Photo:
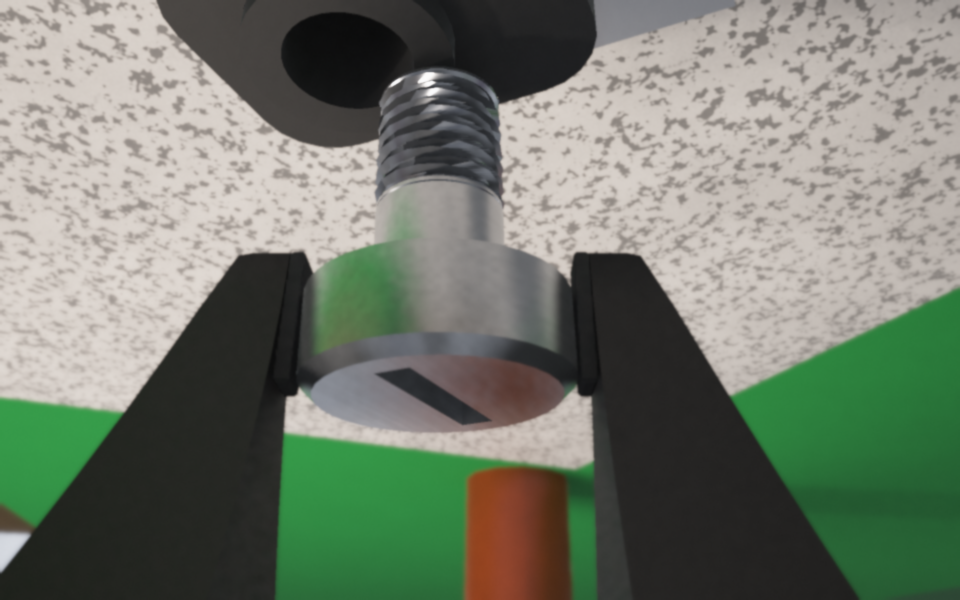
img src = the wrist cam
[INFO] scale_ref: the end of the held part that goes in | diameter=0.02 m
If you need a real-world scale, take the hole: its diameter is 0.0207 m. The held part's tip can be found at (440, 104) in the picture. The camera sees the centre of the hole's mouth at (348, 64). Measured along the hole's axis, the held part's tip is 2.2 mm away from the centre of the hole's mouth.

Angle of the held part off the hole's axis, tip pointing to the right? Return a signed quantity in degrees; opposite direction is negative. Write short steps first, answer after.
Tip at (440, 104)
50 mm back along its center line: (439, 398)
If it were straight, that would be at (429, 393)
The difference has a component of 11.3 px to the right
At about 7.44 px/mm, that's 11.3 / 7.44 = 1.5 mm
Its back end leans asin(1.5 / 50) = 2° that way, so its tip points to the left
Final answer: -2
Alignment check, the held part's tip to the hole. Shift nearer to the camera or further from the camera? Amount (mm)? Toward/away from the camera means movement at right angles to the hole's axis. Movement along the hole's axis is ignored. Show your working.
Tip at (440, 104), hole at (348, 64)
Gap along the axis ≈ 2.2 mm
Pushed straight in, it lands at (440, 94)
Its miss has a component of 19.9 px further from the camera
Scale that way ≈ 4.4 px/mm
Offset = 19.9 / 4.4 = 4.5 mm
Final answer: nearer, 4.5 mm
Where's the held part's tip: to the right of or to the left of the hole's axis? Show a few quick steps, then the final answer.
Tip at (440, 104), hole at (348, 64)
Gap along the axis ≈ 2.2 mm
Pushed straight in, it lands at (440, 94)
Its miss has a component of 94.1 px to the right
Scale that way ≈ 6.28 px/mm
Offset = 94.1 / 6.28 = 15.0 mm
Final answer: right
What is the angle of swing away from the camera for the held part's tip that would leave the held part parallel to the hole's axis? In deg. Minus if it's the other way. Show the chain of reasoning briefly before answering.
If it were straight, the held part would be seen about 48° from end-on
It's seen about 51° from end-on
Its back end leans 51 - 48 = 3° further from the camera, so its tip points nearer to the camera
Final answer: 3
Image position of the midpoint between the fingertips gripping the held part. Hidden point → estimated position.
(440, 260)
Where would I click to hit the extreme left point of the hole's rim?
(281, 56)
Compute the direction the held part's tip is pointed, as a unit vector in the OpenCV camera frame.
[-0.02, -0.90, 0.43]
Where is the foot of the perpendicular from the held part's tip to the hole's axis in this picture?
(347, 74)
